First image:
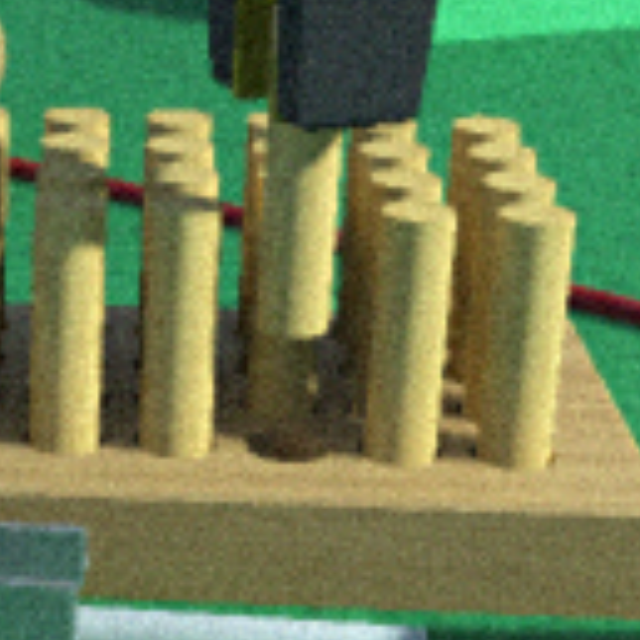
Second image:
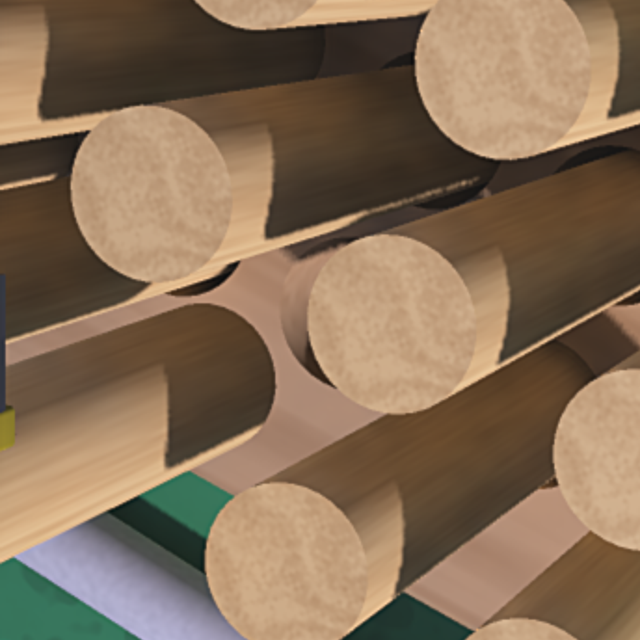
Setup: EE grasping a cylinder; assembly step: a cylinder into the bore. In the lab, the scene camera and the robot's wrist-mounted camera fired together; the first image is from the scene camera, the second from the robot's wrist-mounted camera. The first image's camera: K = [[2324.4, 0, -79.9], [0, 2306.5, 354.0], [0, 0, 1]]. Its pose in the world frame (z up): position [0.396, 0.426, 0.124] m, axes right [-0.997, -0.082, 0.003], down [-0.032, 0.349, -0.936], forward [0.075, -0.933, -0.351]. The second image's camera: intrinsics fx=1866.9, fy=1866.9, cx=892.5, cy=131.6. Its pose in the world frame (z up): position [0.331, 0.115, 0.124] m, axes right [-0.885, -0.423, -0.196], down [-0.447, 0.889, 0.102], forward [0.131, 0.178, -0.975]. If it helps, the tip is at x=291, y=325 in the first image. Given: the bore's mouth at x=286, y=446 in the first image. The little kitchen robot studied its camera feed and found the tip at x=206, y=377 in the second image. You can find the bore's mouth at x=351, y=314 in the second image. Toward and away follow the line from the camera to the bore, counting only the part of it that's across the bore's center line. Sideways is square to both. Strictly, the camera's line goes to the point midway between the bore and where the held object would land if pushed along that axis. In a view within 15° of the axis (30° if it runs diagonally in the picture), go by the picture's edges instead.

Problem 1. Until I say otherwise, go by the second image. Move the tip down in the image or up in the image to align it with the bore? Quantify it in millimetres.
0 mm

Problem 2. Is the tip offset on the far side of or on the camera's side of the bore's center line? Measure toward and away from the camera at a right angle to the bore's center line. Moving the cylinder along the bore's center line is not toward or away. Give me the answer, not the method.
far side

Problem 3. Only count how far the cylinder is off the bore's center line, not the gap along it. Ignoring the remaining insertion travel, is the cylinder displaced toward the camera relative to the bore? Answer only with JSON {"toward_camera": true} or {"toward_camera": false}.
{"toward_camera": false}

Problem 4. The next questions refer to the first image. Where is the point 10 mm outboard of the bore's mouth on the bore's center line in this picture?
x=291, y=370

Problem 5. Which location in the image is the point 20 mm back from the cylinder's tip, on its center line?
x=302, y=164

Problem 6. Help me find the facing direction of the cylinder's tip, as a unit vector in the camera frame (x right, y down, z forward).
[0.00, 0.94, 0.35]

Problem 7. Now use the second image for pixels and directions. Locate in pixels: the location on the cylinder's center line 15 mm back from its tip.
x=37, y=447

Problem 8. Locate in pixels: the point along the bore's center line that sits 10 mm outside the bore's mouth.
x=271, y=347

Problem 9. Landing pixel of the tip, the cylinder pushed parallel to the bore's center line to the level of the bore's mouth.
x=343, y=320

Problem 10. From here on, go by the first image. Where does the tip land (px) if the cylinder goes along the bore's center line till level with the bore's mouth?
x=284, y=448

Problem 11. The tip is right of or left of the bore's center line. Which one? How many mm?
0 mm
